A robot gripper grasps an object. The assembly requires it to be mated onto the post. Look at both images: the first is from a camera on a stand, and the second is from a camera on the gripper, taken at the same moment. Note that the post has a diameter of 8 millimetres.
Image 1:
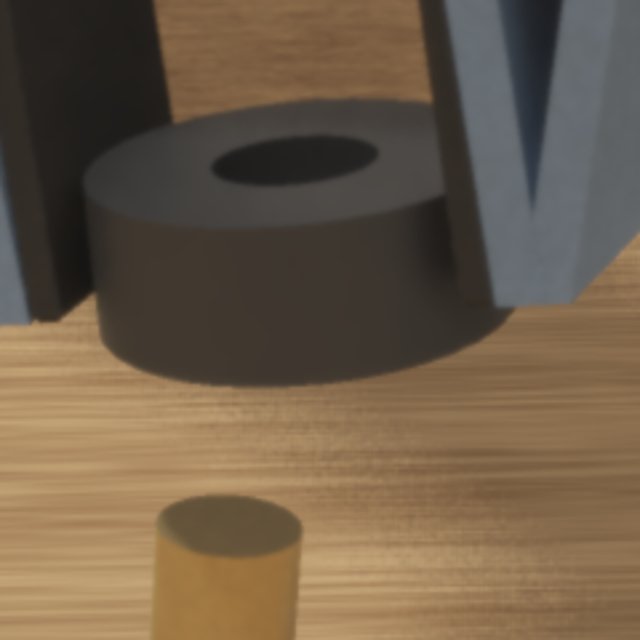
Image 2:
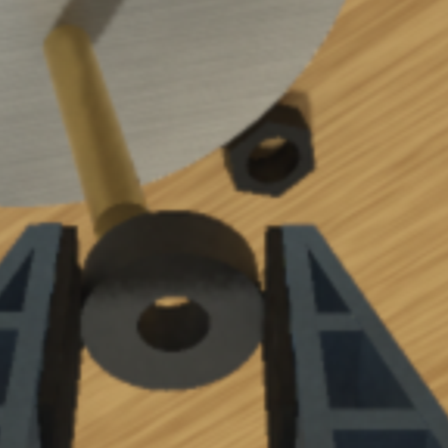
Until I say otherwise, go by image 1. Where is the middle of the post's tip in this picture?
(229, 525)
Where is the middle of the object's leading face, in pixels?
(308, 316)
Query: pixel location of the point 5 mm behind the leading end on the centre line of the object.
(300, 227)
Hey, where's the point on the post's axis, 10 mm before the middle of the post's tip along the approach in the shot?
(239, 357)
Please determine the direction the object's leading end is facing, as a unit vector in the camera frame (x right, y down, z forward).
[0.12, 0.91, 0.39]
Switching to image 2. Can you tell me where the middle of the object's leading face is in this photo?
(169, 278)
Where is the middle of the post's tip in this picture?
(123, 226)
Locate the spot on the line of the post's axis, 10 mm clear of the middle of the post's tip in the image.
(138, 274)
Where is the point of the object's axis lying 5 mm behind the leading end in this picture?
(171, 305)
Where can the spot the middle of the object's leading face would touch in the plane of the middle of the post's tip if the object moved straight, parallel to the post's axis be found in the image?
(148, 218)
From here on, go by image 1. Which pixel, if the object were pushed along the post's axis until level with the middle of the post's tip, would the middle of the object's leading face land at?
(293, 532)
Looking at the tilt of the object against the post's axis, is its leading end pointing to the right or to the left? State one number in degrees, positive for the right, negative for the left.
8
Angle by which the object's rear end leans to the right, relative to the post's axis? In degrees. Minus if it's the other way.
-8
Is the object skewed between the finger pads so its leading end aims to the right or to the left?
left
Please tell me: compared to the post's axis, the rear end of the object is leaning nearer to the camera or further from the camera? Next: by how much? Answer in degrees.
further, 4°
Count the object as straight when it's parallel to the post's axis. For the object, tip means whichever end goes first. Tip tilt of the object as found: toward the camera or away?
As found, the tip is tilted 4° toward the camera.
